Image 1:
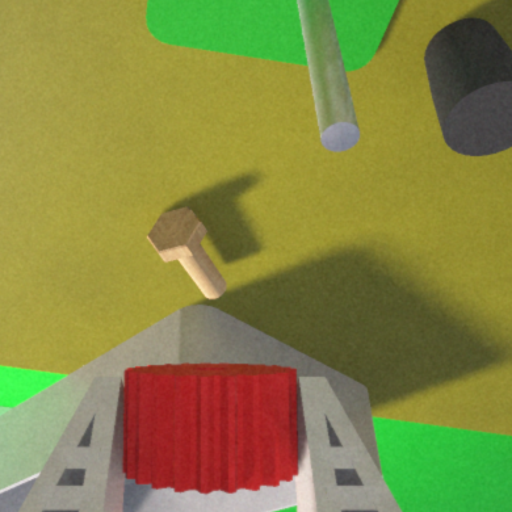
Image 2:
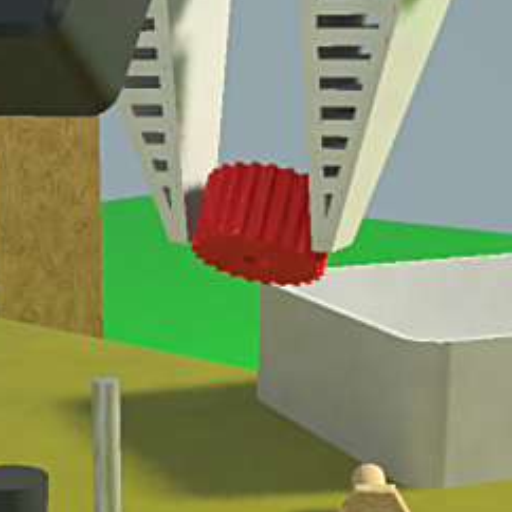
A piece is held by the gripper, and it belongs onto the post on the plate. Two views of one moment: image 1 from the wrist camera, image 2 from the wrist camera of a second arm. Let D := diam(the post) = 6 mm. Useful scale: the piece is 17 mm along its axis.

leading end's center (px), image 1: [210, 368]
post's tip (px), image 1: [340, 137]
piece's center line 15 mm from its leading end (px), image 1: [210, 454]
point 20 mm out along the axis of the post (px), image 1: [360, 235]
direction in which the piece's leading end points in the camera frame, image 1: [0.00, -0.99, 0.12]
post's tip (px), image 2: [105, 379]
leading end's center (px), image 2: [256, 261]
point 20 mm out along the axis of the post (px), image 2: [103, 289]
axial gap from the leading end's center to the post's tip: 2.18 cm
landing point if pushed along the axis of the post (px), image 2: [255, 354]
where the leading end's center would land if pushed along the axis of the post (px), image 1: [210, 271]

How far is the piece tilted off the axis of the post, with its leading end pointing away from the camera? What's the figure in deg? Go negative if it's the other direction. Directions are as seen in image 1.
-31.2

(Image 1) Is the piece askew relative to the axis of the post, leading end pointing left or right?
right

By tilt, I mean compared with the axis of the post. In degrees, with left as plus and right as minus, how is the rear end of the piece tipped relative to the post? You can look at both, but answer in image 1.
+3.7°

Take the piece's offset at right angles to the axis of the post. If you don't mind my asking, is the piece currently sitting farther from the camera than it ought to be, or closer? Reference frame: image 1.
farther

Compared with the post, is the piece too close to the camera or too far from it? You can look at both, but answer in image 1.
Too far

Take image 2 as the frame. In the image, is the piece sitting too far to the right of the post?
Yes

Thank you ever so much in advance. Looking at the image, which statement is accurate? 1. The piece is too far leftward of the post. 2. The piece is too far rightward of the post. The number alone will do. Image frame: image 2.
2
